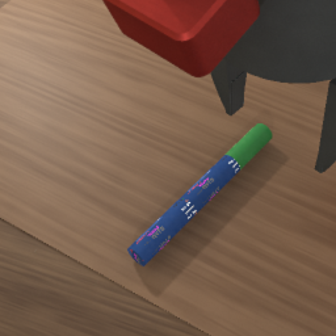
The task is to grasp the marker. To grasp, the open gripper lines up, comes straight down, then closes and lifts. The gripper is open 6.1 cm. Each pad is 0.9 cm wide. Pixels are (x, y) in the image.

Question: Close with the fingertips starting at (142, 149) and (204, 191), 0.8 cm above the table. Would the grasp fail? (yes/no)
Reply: yes
